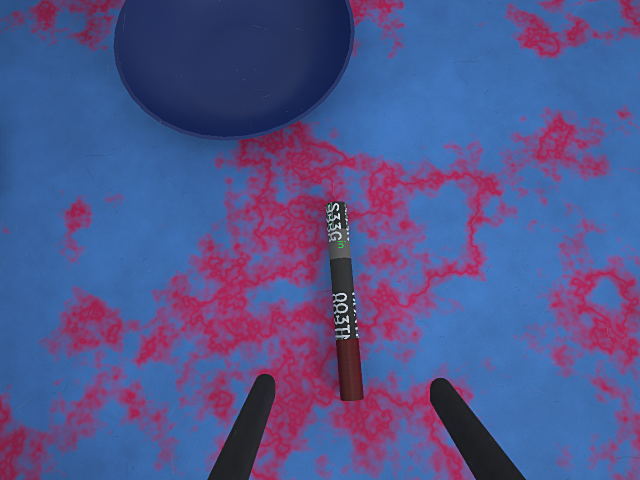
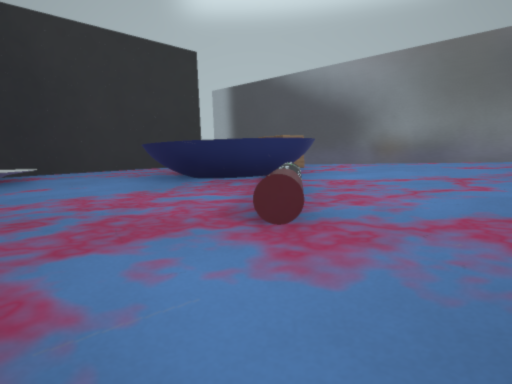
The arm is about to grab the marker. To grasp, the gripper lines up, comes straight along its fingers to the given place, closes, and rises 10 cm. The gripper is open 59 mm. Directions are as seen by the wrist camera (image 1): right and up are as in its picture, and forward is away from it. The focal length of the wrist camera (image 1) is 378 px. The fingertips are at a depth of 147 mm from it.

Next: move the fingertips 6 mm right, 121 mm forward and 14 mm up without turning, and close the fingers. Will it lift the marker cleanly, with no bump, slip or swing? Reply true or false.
false
